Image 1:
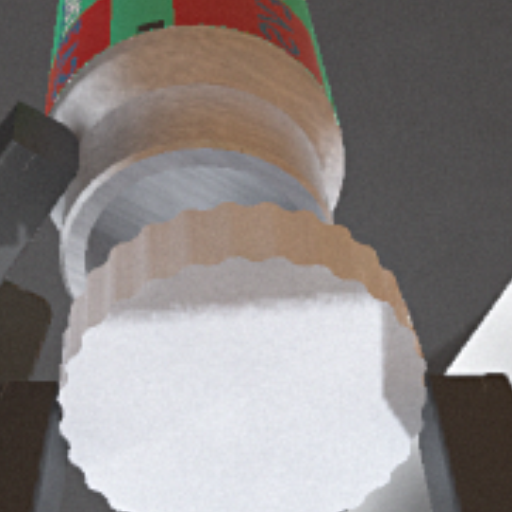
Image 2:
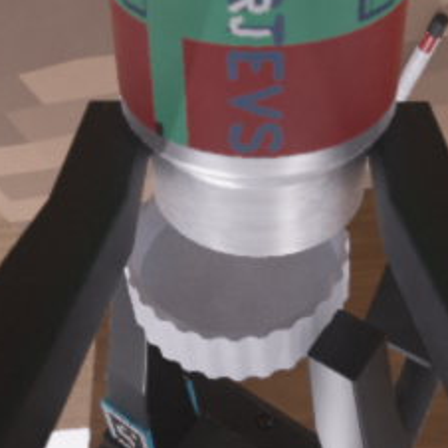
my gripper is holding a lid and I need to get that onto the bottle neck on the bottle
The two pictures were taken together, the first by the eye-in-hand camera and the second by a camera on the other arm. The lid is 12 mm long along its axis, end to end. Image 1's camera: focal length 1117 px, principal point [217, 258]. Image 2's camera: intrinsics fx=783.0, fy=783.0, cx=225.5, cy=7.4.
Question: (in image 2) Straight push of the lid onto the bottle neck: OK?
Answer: Not yet. Tilt the lid's back end 3° left and 4° to the near side, pivoting on its leading end. Shift the lid 4.3 mm right and 1.0 mm to the near side. Then push it straight on.
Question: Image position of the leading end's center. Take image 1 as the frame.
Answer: [237, 351]
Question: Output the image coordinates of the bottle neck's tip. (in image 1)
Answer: [199, 262]
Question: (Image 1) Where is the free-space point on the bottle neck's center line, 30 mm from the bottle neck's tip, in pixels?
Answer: [210, 423]
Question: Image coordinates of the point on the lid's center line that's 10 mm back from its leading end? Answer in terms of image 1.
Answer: [243, 403]
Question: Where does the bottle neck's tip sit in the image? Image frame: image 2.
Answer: [257, 178]
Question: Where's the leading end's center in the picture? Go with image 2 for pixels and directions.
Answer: [235, 239]
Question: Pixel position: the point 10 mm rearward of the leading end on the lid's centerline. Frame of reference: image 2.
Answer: [238, 272]
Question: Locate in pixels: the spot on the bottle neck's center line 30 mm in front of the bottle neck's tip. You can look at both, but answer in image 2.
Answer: [257, 292]
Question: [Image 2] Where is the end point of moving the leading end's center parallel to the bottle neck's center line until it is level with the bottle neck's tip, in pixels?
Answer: [234, 175]
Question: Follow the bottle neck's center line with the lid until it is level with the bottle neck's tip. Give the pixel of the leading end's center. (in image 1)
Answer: [229, 270]
